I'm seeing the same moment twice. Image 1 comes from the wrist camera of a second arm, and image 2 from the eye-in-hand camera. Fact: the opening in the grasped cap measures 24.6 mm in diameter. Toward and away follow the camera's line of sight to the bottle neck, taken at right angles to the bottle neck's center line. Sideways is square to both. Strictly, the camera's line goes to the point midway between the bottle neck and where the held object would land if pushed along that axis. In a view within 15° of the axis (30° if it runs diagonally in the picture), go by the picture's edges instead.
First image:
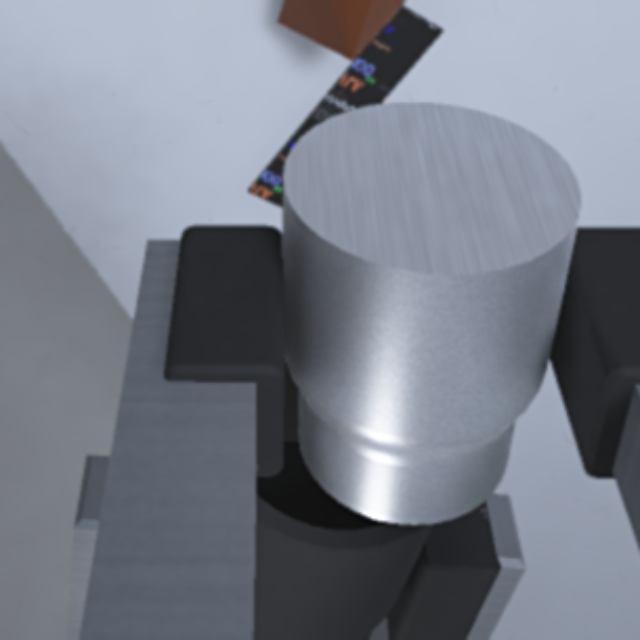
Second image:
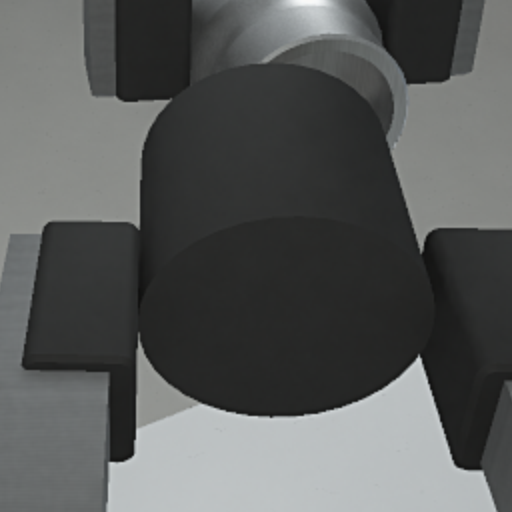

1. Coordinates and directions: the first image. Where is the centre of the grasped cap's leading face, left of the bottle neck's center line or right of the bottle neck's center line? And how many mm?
8.0 mm left

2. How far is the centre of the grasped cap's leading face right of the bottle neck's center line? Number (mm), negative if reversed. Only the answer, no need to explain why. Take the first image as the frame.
-8.0

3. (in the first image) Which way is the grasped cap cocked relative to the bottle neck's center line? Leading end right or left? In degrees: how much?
9° right

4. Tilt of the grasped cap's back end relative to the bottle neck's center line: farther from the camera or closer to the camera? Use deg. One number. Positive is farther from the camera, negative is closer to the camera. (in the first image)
6

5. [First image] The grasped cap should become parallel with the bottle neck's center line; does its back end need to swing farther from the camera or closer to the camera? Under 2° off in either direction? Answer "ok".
closer

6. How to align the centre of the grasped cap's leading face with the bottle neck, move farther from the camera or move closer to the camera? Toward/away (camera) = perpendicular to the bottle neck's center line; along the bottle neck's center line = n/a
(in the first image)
closer

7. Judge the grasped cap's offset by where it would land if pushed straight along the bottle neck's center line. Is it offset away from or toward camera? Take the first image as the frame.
Away
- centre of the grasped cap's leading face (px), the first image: (330, 428)
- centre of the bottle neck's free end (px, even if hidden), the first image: (402, 437)
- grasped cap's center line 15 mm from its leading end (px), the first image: (308, 497)
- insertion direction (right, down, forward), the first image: [0.00, -0.84, -0.55]
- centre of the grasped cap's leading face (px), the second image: (262, 163)
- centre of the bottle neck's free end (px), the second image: (319, 120)
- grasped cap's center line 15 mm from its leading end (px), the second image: (274, 251)
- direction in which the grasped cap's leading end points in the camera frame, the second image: [0.03, -0.61, 0.79]
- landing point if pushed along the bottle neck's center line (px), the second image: (256, 151)
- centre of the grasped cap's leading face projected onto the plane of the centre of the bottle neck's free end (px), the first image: (331, 411)
